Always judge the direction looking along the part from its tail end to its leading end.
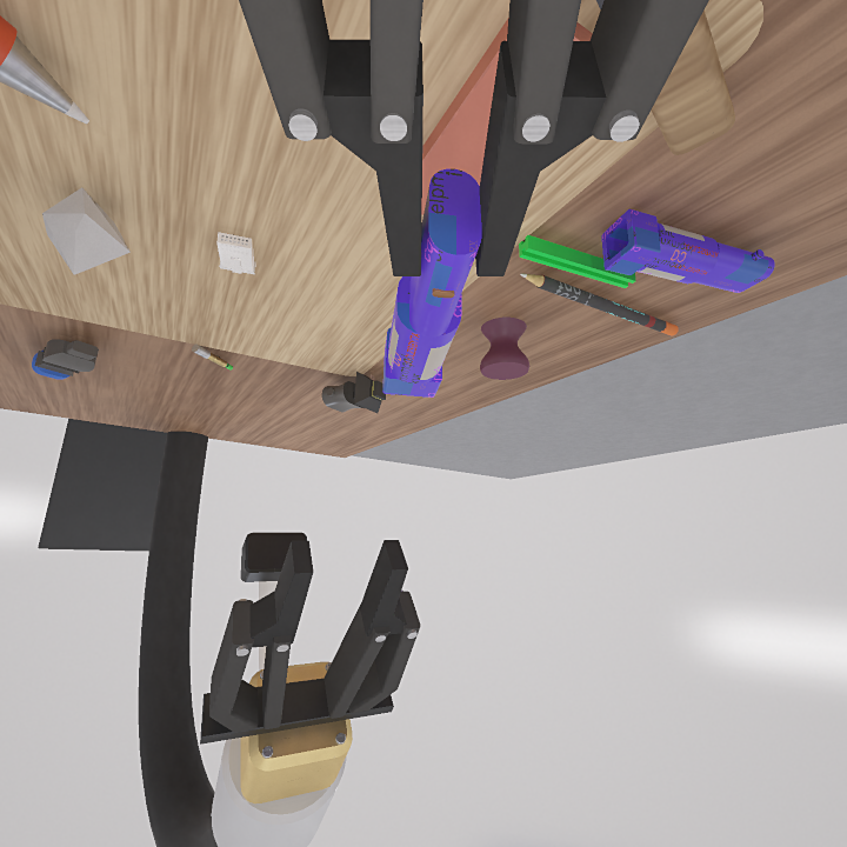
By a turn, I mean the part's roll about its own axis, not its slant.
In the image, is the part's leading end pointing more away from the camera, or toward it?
Away
